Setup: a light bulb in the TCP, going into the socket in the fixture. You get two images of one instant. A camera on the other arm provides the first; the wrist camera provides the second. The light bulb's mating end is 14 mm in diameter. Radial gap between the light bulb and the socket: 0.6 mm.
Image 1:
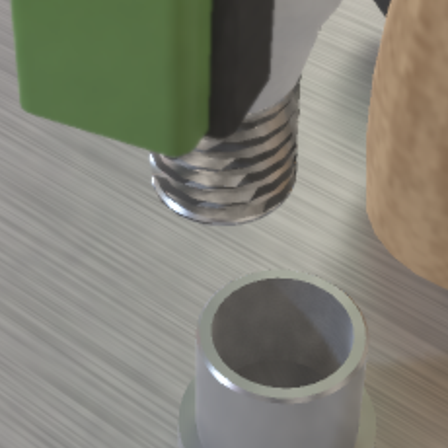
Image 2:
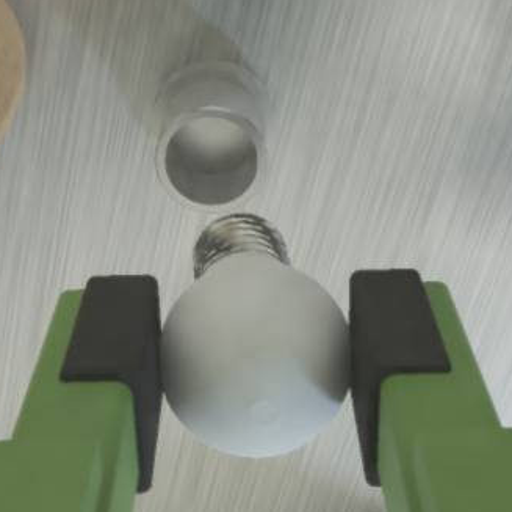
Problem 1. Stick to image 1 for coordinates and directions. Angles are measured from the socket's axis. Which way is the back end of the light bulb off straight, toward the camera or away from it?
Toward the camera, by 4°.
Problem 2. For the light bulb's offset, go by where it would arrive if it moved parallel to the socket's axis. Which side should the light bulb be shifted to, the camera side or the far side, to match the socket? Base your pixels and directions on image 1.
The far side, 2 mm.
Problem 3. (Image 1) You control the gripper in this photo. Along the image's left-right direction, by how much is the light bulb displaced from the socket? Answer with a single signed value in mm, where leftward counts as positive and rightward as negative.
+6 mm
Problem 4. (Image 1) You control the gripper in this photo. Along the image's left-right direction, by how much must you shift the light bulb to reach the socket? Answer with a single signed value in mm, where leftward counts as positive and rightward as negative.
-6 mm
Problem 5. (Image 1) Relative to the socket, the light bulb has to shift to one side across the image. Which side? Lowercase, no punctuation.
right
